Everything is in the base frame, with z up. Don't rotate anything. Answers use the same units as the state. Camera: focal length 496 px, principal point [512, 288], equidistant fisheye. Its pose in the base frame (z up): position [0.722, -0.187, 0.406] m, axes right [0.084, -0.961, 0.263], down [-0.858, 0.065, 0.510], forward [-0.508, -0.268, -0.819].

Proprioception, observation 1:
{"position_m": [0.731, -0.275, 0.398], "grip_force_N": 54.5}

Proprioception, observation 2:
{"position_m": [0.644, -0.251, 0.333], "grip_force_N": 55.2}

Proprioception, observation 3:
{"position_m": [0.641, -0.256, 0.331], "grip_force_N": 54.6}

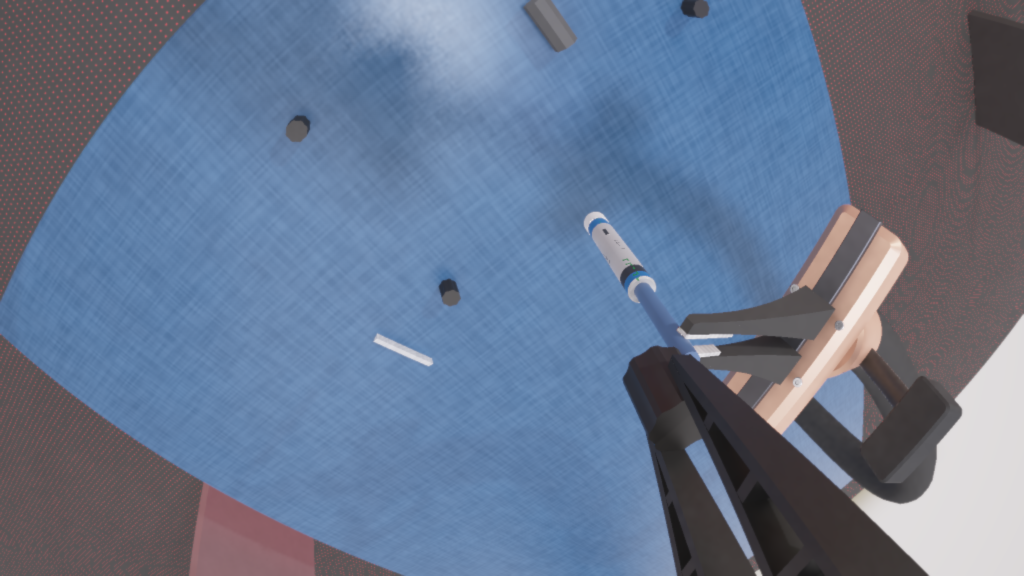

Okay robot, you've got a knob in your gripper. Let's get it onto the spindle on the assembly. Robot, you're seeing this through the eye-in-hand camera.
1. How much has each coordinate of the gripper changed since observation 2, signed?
[-0.003, -0.005, -0.002]
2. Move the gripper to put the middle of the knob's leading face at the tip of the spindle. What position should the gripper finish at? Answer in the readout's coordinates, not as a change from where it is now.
[0.643, -0.267, 0.332]
